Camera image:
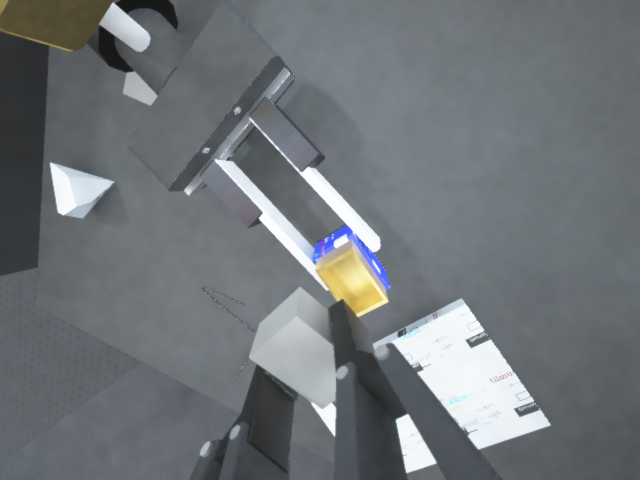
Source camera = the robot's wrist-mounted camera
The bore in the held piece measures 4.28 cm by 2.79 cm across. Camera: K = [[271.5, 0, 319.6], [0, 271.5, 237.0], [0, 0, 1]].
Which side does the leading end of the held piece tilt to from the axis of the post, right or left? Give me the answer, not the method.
Left
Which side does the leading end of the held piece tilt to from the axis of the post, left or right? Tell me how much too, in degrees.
6° left
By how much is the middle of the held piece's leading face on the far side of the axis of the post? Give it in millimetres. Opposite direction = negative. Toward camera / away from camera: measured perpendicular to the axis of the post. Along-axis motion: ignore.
12
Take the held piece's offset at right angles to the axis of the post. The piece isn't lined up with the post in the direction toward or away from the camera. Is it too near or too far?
Too far
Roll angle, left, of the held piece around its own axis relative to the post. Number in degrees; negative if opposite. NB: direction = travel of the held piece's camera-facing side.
11
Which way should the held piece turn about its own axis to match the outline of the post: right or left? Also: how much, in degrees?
11° right
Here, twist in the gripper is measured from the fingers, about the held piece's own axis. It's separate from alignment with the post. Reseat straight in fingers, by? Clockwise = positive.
+9°
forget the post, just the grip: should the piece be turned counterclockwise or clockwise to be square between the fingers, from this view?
clockwise
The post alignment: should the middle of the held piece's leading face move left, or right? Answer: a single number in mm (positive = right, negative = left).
20
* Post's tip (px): (351, 286)
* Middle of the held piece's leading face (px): (311, 331)
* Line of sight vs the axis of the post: 30°
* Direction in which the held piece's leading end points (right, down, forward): [0.00, -0.35, 0.94]
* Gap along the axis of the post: 30 mm
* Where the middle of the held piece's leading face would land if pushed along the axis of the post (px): (317, 299)
